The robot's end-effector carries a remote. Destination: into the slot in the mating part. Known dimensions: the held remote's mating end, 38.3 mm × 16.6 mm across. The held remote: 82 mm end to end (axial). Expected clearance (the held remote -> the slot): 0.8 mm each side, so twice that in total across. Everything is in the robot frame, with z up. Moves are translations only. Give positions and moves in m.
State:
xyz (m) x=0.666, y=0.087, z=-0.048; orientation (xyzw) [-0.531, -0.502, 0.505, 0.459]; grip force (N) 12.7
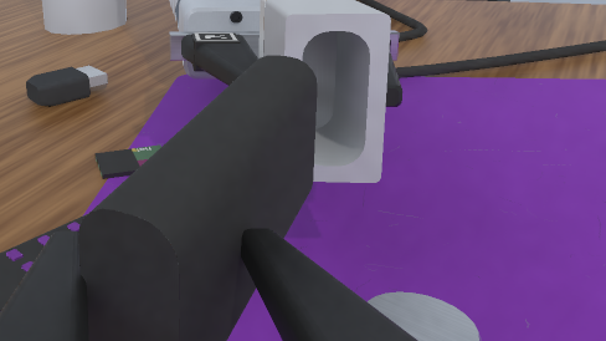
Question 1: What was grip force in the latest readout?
12.7 N
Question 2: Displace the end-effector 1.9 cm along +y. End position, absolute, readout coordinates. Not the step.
x=0.666, y=0.106, z=-0.048
